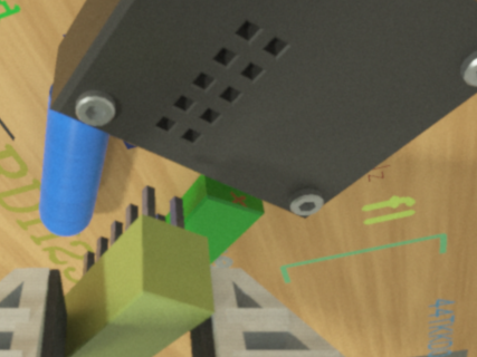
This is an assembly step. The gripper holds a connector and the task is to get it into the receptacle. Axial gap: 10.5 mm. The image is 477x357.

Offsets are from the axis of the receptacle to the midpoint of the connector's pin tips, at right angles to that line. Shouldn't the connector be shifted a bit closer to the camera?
Yes
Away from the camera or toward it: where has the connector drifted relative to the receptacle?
Away from it
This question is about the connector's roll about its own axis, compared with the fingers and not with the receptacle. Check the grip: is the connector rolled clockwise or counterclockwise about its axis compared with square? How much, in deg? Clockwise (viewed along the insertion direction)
Clockwise, 30 degrees
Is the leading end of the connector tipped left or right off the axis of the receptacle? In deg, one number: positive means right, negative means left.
0
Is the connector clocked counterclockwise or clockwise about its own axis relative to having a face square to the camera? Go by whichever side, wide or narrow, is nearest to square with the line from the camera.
Clockwise
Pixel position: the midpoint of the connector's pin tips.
(130, 228)
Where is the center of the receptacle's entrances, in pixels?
(217, 89)
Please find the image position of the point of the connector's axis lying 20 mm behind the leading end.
(129, 338)
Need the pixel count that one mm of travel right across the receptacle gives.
6.7
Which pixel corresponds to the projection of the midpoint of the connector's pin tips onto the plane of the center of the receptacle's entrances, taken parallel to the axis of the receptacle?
(130, 181)
